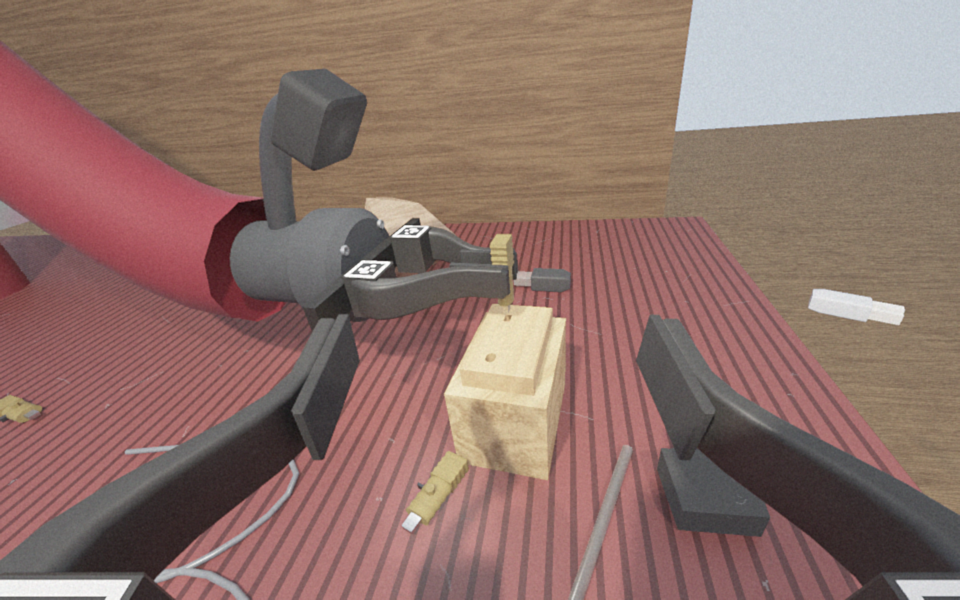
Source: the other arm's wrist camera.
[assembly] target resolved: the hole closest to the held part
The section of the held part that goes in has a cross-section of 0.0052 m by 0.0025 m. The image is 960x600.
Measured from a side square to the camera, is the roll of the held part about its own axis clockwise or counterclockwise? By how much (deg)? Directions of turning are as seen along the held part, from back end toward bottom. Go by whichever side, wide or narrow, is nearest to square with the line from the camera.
Hard to tell from this view: somewhere between 26.0 degrees clockwise and 15.0 degrees counterclockwise. I'd look again from closer, or from another side.
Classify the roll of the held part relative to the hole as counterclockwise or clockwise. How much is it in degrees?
Hard to tell from this view: probably between 17.0 degrees clockwise and 24.0 degrees counterclockwise. I'd look again from closer, or from another side.
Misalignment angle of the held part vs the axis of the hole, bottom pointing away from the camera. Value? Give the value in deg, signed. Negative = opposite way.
-0.1
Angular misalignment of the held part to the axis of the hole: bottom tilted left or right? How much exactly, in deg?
right, 0.1 degrees
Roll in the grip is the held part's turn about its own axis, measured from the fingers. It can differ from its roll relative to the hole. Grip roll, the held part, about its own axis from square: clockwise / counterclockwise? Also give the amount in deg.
Unclear from this view: probably between 33.0 degrees clockwise and 8.0 degrees counterclockwise. A closer look or another angle would help.
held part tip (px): [507, 310]
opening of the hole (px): [507, 317]
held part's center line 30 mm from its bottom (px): [502, 256]
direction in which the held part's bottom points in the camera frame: [0.10, 0.85, 0.51]
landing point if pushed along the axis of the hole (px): [507, 317]
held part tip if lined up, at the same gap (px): [507, 310]
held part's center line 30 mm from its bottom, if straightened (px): [502, 256]
